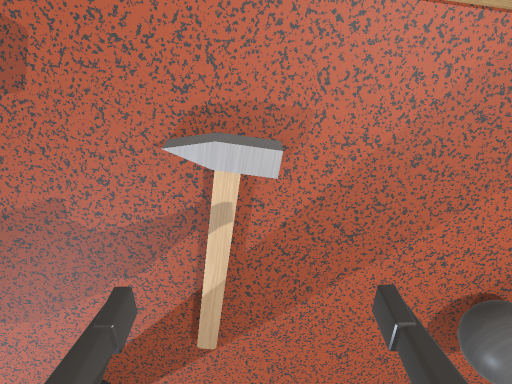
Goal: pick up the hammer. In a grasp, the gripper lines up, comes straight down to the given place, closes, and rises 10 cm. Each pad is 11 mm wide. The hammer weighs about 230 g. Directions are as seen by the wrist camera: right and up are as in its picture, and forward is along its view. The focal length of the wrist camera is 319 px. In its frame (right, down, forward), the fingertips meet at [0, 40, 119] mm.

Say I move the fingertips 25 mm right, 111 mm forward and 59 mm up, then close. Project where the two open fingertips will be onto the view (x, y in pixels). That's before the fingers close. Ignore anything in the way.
[228, 165] and [352, 165]

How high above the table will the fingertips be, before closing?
4 mm

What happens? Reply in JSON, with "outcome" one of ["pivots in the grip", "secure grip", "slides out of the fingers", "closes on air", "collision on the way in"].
{"outcome": "collision on the way in"}

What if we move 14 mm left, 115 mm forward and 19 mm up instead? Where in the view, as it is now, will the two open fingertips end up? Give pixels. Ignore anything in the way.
[175, 221] and [297, 220]
